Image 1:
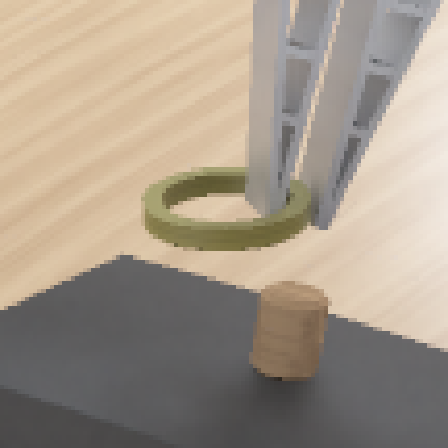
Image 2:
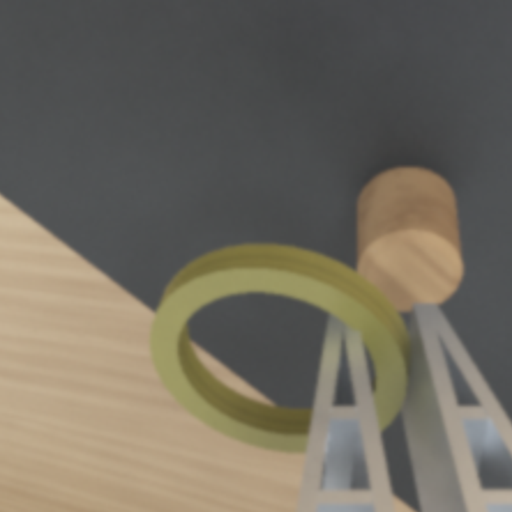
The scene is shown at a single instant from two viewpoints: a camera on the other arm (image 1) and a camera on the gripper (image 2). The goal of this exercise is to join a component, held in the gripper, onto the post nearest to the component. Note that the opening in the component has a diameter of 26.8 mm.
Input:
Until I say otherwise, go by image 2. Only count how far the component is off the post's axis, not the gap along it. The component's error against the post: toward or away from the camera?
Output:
Toward
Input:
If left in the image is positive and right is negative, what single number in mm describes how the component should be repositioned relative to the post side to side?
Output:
-17 mm
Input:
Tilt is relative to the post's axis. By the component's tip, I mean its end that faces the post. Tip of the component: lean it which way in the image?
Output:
Left
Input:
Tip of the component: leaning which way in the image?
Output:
Right
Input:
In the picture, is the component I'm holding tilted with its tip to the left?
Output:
No
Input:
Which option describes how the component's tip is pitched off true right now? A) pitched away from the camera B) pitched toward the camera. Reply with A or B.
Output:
B
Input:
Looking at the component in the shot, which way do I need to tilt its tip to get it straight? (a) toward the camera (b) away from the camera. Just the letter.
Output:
b
